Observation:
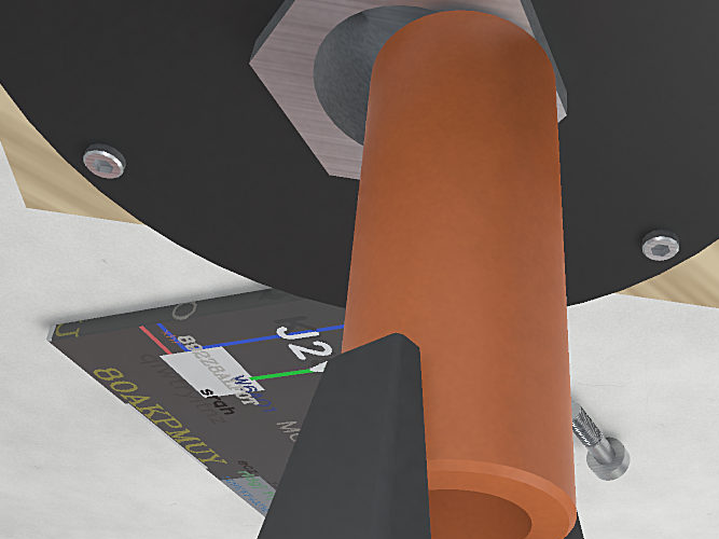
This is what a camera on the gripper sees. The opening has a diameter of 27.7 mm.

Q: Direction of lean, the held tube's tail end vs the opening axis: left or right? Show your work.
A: Tip at (463, 90)
50 mm back along its center line: (454, 390)
If it were straight, that would be at (429, 392)
The difference has a component of 24.3 px right
At about 8.86 px/mm, that's 24.3 / 8.86 = 2.7 mm
Its tail end leans asin(2.7 / 50) = 3° that way, so its tip points left
Answer: right
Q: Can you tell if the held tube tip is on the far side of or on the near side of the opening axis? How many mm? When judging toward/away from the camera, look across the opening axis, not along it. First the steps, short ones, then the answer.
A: Tip at (463, 90), opening at (410, 89)
Gap along the axis ≈ 0.9 mm
Pushed straight in, it lands at (464, 86)
Its miss has a component of 12.0 px to the near side
Scale that way ≈ 5.55 px/mm
Offset = 12.0 / 5.55 = 2.2 mm
Answer: 2.2 mm to the near side
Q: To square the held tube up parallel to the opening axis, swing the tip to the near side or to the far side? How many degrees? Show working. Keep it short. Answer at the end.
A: If it were straight, the held tube would be seen about 41° from end-on
It's seen about 40° from end-on
Its tail end leans 41 - 40 = 1° to the near side, so its tip points to the far side
Answer: 1° to the near side
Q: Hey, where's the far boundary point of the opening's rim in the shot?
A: (403, 159)
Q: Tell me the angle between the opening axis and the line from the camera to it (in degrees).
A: 41
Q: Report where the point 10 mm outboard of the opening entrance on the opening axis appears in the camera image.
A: (402, 139)
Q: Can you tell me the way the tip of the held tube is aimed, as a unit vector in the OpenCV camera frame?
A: [0.00, -0.84, 0.54]
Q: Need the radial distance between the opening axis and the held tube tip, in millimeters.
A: 7.8
